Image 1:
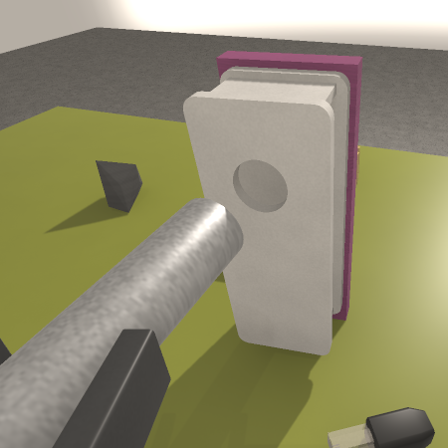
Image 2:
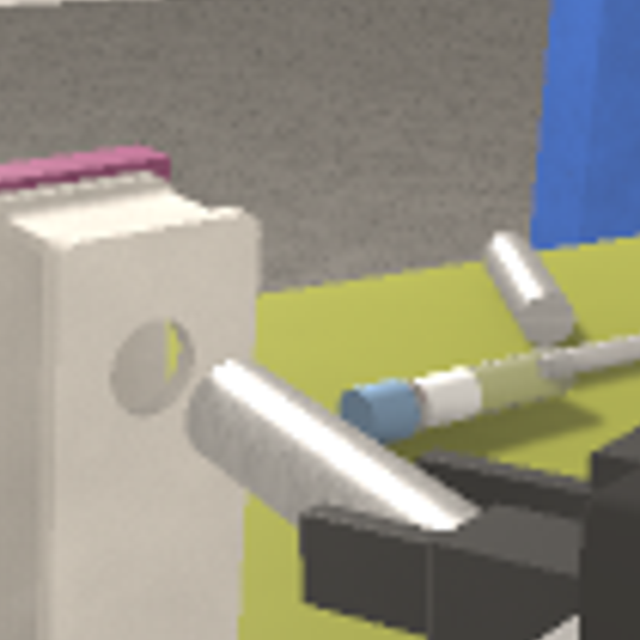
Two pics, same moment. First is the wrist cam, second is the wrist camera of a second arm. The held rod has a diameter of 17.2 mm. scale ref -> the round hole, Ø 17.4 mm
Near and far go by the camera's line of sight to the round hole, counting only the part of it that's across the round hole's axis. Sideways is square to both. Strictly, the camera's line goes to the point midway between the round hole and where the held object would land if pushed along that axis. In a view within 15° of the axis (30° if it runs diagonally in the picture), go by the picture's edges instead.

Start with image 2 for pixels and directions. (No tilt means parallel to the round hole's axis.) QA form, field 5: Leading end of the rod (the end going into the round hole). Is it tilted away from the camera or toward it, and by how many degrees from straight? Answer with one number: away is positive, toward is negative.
6°
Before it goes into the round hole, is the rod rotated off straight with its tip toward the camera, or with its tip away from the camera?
It's rotated with its tip away from the camera.
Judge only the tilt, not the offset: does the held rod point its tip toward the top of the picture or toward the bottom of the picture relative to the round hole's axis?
up
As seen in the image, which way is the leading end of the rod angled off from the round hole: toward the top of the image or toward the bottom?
top
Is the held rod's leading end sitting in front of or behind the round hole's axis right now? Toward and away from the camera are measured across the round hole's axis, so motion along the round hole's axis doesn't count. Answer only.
in front
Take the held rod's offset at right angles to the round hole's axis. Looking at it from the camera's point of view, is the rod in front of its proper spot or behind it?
front
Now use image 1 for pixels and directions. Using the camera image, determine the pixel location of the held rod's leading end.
(213, 228)
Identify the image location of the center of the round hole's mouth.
(260, 187)
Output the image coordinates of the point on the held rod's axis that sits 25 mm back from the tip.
(150, 292)
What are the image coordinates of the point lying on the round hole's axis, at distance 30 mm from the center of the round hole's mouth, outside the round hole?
(220, 245)
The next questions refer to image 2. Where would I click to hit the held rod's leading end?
(232, 410)
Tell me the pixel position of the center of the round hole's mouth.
(153, 368)
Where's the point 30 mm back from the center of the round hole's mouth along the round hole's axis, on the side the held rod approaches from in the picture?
(262, 427)
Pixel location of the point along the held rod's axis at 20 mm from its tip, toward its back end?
(299, 458)
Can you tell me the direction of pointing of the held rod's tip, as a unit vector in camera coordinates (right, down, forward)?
[-0.52, -0.26, 0.81]
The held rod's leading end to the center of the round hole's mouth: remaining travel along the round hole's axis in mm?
26.2 mm
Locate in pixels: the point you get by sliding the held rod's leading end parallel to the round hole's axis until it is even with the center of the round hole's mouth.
(138, 359)
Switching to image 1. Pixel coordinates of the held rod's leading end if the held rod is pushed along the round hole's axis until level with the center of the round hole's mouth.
(249, 179)
